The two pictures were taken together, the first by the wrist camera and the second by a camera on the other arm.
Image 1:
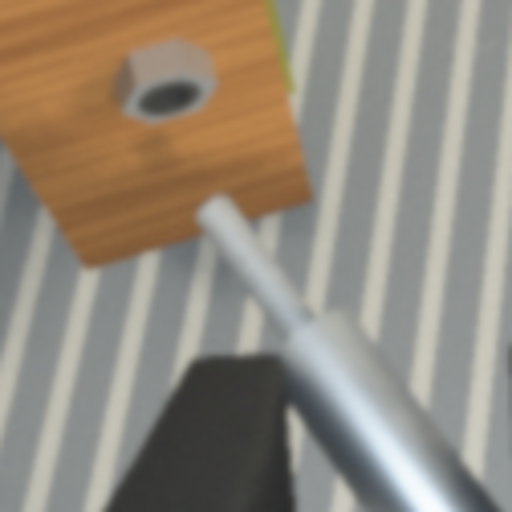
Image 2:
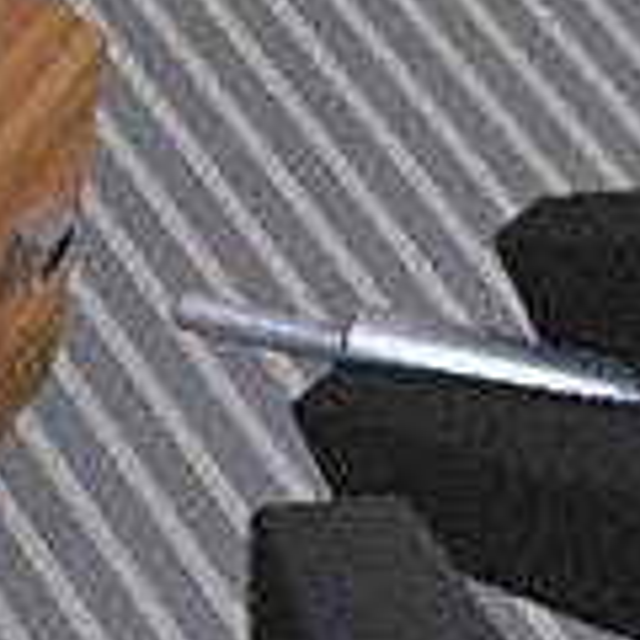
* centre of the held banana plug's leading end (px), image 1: (209, 205)
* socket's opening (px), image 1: (169, 98)
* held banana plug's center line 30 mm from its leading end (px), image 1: (384, 444)
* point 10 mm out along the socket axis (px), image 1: (191, 182)
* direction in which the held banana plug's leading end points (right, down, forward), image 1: [-0.58, -0.69, 0.43]
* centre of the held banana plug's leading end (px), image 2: (174, 307)
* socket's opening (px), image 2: (57, 254)
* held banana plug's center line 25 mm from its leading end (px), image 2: (412, 363)
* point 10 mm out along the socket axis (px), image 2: (139, 303)
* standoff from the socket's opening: 13.4 mm
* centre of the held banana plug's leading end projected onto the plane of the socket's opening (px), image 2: (64, 242)
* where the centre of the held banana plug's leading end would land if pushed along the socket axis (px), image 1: (179, 91)
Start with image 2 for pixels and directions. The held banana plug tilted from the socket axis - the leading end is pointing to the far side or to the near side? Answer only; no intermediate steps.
near side
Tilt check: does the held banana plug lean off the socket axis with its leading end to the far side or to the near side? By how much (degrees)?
near side, 8 degrees
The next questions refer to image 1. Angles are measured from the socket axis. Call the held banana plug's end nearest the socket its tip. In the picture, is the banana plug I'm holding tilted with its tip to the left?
Yes
